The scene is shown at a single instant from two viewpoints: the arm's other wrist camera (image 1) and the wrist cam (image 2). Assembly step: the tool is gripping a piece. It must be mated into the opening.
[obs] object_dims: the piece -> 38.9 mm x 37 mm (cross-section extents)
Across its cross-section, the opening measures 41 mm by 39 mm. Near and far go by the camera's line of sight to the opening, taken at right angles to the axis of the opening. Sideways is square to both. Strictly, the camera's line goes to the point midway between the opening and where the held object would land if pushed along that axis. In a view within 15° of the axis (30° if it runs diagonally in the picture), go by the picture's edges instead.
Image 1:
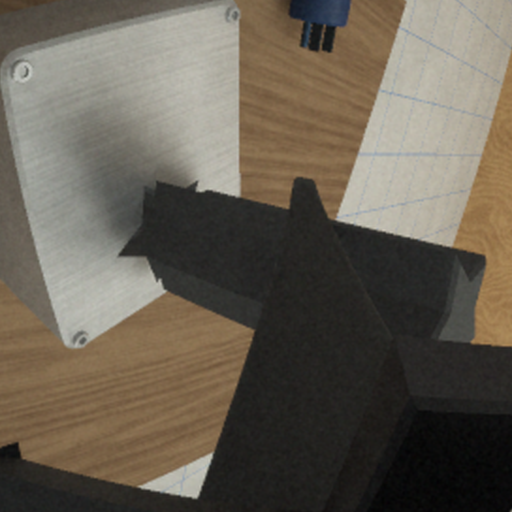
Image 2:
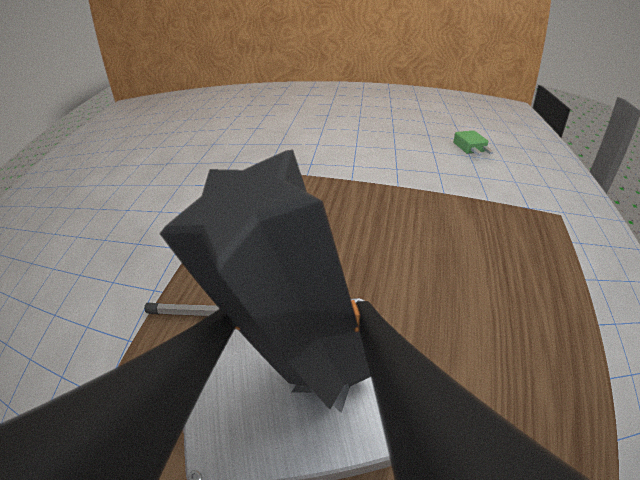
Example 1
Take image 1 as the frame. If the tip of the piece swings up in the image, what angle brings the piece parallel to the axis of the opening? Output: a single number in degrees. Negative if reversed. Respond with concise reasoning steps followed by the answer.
Tip at (171, 231)
50 mm back along its center line: (283, 269)
If it were straight, that would be at (285, 295)
The difference has a component of 21.8 px up in the image
At about 3.43 px/mm, that's 21.8 / 3.43 = 6.4 mm
Its back end leans asin(6.4 / 50) = 7° that way, so its tip points down in the image
Final answer: 7
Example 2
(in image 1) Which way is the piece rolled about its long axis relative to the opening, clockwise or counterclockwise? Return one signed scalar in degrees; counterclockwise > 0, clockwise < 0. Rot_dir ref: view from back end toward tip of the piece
-11
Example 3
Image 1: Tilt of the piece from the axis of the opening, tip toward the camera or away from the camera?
Away
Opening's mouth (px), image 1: (165, 229)
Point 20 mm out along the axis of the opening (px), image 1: (204, 252)
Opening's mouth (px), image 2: (331, 371)
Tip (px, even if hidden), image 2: (329, 368)
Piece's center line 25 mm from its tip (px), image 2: (317, 347)
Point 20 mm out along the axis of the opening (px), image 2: (330, 353)
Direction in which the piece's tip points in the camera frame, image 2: [0.22, 0.67, 0.70]
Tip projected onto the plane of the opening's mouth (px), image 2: (329, 371)
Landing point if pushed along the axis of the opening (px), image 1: (165, 227)
